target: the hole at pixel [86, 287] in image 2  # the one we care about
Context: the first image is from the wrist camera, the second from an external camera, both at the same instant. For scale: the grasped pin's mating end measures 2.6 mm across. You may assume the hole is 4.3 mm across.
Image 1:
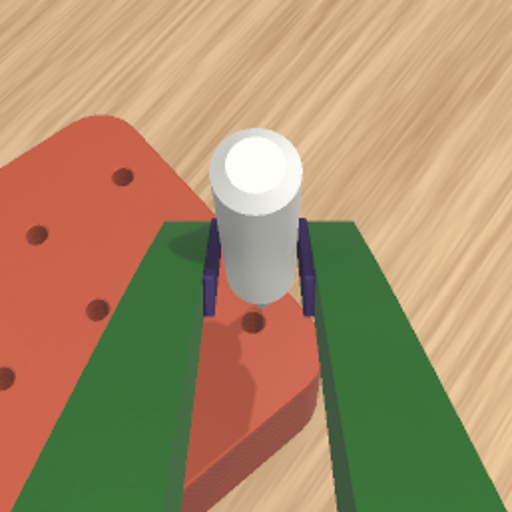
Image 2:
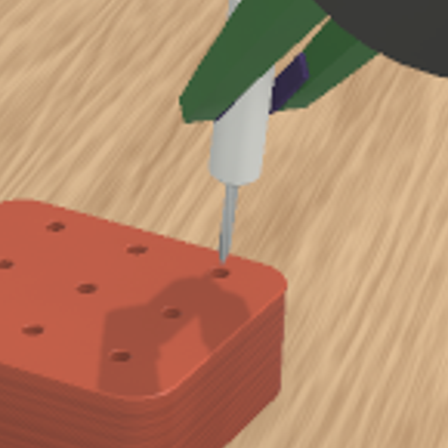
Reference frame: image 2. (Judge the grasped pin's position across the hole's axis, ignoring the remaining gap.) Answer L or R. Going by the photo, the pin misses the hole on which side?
R

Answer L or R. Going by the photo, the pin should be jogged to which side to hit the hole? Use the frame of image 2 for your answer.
L

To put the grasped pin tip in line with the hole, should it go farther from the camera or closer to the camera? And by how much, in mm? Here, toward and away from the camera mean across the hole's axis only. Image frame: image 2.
Closer, 11.3 mm

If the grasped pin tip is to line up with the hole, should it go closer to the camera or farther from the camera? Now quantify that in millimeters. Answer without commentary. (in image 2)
Closer, 11.3 mm

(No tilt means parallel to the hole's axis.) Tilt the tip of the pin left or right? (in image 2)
Right

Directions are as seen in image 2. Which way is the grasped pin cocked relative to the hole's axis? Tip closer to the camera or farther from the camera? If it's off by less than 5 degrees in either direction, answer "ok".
Farther
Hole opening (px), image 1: [97, 309]
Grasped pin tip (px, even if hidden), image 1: [262, 306]
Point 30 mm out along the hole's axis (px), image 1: [71, 230]
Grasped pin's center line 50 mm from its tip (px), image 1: [258, 222]
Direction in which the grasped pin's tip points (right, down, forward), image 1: [0.01, 0.38, 0.92]
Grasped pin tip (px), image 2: [222, 264]
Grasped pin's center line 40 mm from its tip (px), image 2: [242, 111]
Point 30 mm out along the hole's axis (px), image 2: [91, 157]
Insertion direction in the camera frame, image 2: [-0.08, 0.96, 0.28]
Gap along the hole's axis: 0.2 mm
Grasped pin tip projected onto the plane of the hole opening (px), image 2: [222, 265]
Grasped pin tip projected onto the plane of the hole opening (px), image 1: [262, 307]
